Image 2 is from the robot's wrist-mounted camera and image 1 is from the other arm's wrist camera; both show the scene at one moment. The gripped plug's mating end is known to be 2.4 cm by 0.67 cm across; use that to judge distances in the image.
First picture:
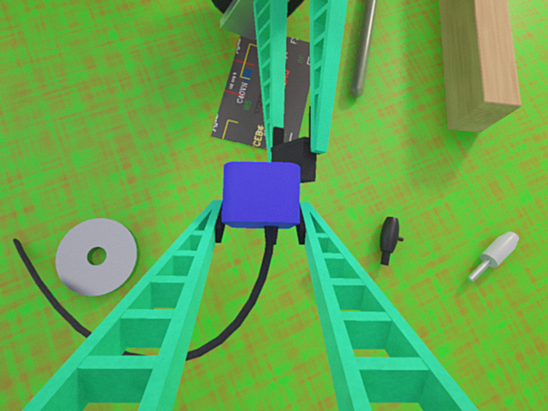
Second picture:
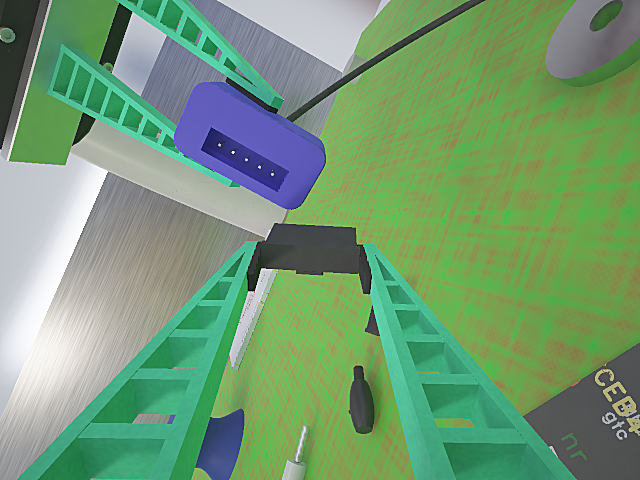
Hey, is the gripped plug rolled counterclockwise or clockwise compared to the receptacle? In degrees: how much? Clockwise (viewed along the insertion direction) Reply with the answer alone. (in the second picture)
28° counterclockwise
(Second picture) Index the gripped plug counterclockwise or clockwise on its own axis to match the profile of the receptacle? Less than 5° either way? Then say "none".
clockwise
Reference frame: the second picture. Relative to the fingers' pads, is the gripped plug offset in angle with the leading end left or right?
right
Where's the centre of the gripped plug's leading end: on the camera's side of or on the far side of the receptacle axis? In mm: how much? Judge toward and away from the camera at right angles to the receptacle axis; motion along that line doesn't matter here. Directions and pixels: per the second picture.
15 mm to the far side
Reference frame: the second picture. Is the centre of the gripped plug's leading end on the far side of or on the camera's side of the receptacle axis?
far side
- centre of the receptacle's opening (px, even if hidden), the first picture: (272, 177)
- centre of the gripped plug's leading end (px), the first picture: (291, 183)
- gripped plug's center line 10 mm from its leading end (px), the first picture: (292, 159)
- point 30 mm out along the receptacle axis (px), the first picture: (274, 90)
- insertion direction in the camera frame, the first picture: [-0.02, 0.99, -0.11]
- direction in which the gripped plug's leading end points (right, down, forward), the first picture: [-0.06, 1.00, -0.05]
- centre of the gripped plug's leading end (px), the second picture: (314, 235)
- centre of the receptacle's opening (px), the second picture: (245, 160)
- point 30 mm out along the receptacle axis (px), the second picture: (221, 188)
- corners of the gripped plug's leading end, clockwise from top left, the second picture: (274, 222), (355, 227), (354, 247), (275, 243)
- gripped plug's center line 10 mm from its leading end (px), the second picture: (311, 248)
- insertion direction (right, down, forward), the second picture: [-0.01, -0.39, 0.92]
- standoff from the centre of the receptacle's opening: 3 mm
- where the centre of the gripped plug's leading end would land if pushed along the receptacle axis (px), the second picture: (314, 231)
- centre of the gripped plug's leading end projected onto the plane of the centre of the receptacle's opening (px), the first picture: (291, 191)
